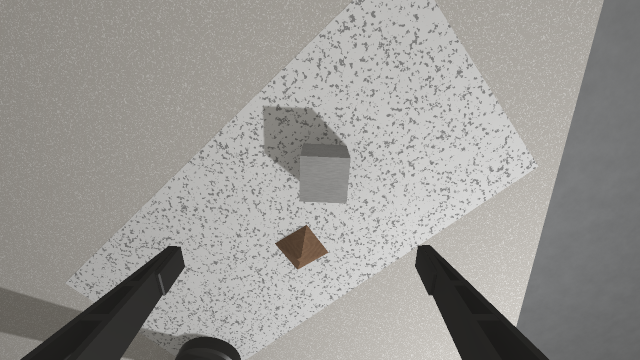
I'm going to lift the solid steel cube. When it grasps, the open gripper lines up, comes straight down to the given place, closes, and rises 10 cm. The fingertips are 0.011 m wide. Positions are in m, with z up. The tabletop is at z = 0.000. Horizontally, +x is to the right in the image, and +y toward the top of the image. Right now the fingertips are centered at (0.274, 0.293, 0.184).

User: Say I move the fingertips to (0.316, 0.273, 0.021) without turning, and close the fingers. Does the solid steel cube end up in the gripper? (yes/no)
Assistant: no
